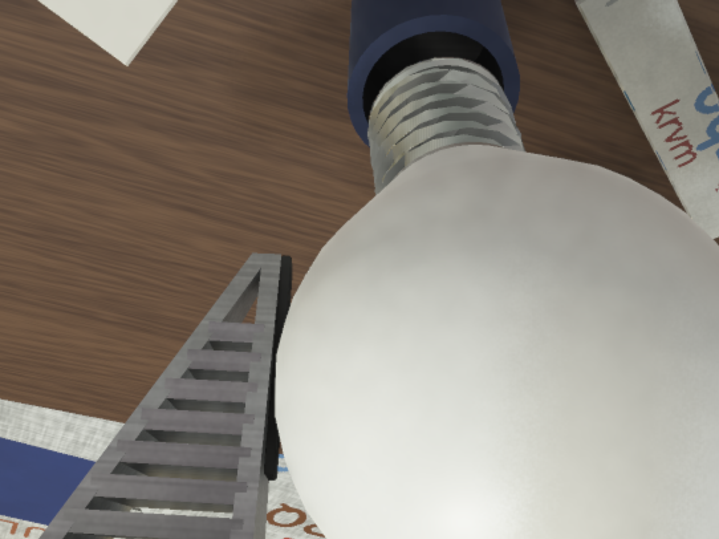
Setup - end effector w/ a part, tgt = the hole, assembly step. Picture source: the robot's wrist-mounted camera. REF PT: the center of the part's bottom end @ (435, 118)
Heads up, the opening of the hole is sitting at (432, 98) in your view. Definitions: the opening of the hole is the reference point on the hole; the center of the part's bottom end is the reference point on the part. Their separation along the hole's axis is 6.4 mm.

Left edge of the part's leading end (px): (373, 130)
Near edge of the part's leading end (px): (430, 60)
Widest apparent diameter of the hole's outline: 143 px
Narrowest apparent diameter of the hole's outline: 122 px
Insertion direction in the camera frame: [0.06, -0.76, 0.64]
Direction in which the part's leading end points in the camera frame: [-0.03, -0.77, 0.64]
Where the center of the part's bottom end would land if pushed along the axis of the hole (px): (433, 98)
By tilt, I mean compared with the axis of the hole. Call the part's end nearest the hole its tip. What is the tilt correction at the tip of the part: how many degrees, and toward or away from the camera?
2° away from the camera
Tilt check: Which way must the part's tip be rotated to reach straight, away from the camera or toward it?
The tip must be rotated 2° away from the camera.
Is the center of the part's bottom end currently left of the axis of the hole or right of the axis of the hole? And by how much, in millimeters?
0 mm
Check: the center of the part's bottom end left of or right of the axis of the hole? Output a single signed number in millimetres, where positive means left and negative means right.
0
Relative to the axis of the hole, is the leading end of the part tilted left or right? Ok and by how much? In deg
Left, 5°
